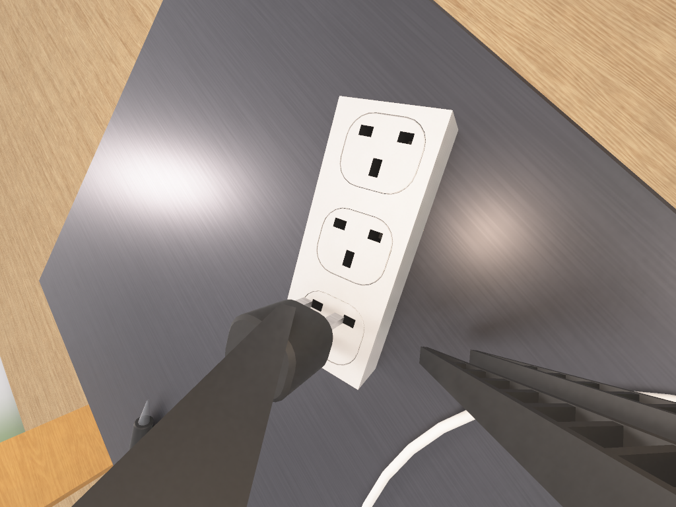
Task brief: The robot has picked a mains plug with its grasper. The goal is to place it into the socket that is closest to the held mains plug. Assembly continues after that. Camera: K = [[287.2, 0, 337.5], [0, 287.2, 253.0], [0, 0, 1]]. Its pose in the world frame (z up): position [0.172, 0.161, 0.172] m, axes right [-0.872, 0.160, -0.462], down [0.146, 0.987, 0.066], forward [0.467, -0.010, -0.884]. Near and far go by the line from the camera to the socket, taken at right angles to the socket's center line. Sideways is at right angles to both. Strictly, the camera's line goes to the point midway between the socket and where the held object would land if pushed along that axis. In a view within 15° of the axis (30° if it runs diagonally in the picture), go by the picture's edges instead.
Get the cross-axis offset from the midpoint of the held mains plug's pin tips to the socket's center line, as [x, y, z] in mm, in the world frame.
[-4.9, 2.7, 0.0]
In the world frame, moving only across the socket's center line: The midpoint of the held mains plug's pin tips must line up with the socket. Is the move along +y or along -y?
+y
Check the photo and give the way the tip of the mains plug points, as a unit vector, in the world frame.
[0.00, 0.00, -1.00]
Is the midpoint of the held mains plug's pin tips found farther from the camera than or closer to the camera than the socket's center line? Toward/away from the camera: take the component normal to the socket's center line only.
farther
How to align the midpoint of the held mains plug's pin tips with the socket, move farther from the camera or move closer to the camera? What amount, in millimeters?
closer, 3.5 mm
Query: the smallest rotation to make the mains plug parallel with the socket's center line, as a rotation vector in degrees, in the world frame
[0, 0, 0]
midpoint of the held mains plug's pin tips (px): (318, 324)
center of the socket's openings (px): (328, 327)
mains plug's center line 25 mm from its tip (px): (293, 337)
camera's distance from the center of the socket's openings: 17.5 cm
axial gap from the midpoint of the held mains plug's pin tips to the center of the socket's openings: 1.5 mm
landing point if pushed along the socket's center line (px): (320, 323)
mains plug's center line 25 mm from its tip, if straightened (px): (293, 337)
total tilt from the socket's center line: 0°
